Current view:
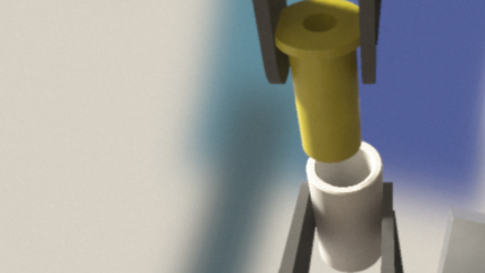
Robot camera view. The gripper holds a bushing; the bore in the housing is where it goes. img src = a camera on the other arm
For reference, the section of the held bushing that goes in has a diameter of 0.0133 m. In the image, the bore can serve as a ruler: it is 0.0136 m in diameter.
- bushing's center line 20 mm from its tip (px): x=324, y=71
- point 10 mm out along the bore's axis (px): x=342, y=134
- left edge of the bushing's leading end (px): x=302, y=144
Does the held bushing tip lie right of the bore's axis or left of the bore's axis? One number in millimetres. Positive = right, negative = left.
-2
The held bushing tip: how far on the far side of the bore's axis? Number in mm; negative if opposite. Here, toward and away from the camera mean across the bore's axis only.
-1
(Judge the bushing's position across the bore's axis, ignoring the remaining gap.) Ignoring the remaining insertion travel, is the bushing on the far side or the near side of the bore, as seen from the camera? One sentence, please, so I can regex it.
It is on the near side.
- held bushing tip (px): x=332, y=141
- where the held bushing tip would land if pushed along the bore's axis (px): x=335, y=169
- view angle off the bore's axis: 43°
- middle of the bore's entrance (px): x=344, y=164
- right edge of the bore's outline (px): x=372, y=161
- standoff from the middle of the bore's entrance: 9 mm
